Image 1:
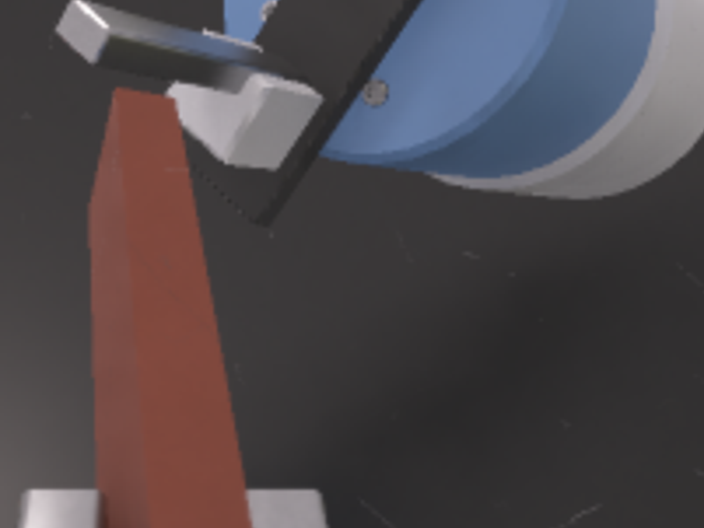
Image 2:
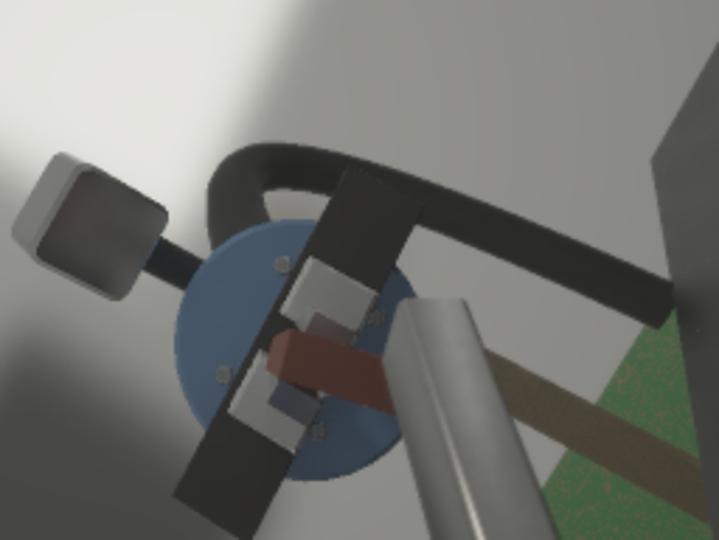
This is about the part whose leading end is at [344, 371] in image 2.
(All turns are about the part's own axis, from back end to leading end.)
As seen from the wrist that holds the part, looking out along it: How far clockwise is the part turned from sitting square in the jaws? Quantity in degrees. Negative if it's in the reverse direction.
13
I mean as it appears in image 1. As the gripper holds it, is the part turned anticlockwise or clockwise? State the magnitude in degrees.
13° clockwise
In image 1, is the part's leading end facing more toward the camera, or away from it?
away
